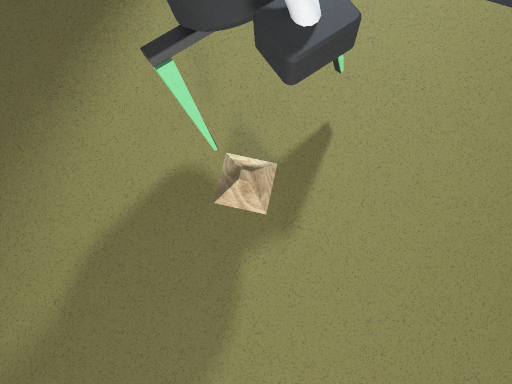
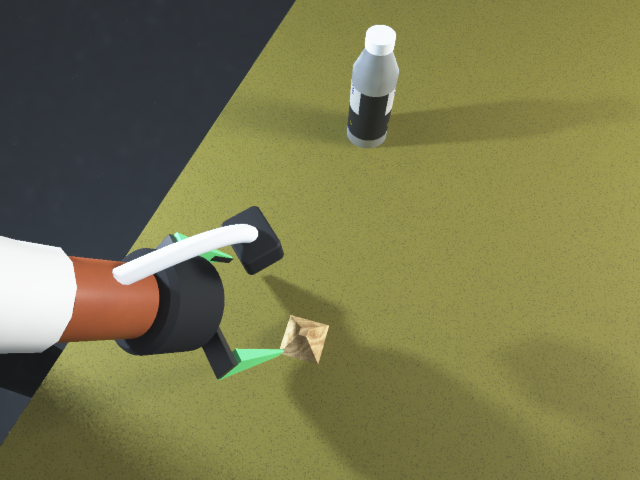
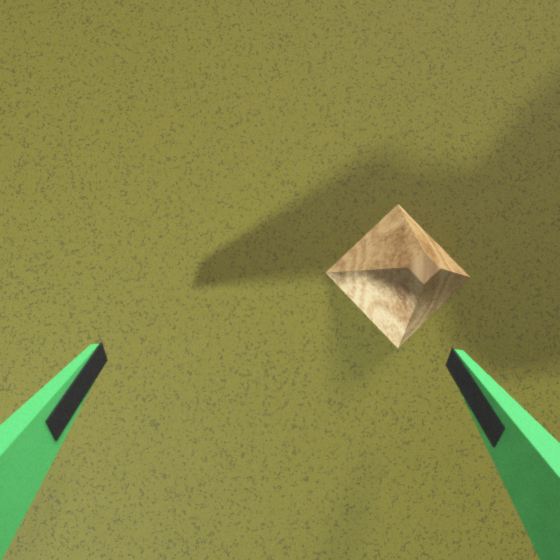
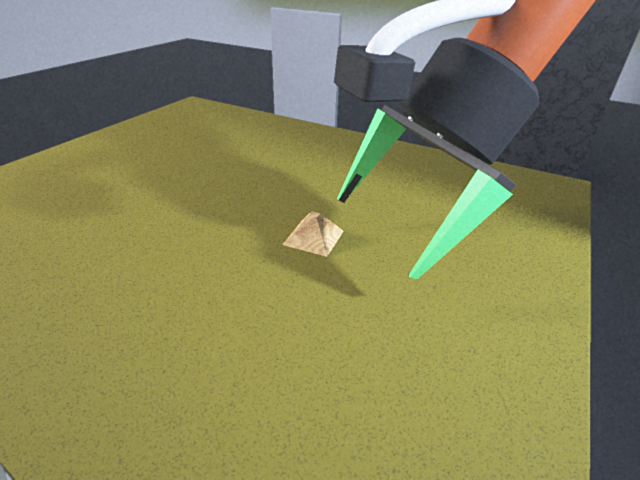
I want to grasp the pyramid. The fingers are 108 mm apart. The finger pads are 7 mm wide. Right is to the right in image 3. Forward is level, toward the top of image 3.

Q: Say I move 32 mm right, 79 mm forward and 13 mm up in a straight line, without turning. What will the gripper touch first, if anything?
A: Nothing
